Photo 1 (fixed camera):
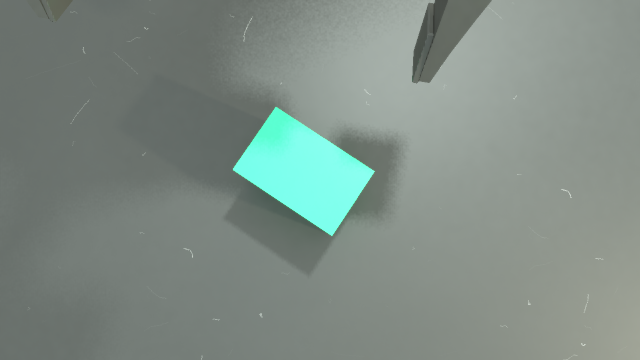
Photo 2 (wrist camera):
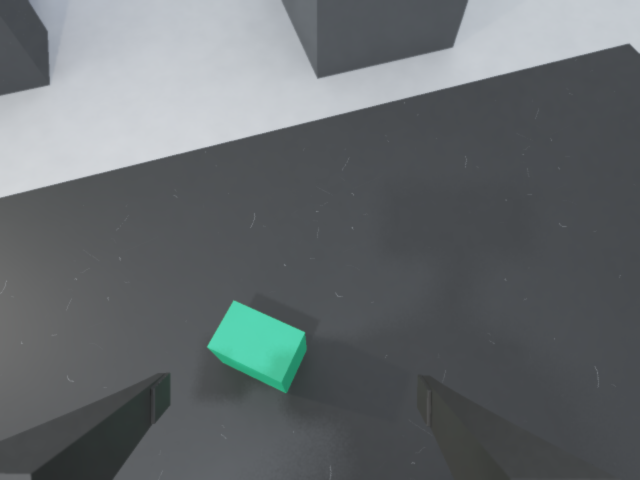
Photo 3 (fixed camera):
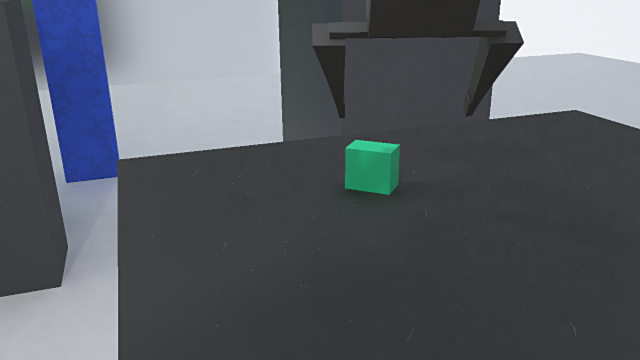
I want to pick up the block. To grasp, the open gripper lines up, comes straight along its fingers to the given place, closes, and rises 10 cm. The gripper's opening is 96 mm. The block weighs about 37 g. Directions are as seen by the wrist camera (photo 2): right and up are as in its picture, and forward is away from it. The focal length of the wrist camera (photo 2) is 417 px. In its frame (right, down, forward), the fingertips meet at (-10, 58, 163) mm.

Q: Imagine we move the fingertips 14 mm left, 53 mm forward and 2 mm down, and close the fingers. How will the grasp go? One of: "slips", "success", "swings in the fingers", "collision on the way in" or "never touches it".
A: success

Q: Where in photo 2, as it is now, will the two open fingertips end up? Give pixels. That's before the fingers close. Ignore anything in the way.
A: (179, 355) and (365, 356)

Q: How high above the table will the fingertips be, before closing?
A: 27 mm

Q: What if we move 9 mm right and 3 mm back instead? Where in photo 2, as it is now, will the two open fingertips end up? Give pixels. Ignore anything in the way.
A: (192, 391) and (443, 393)

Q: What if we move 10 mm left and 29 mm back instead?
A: (106, 420) and (407, 423)
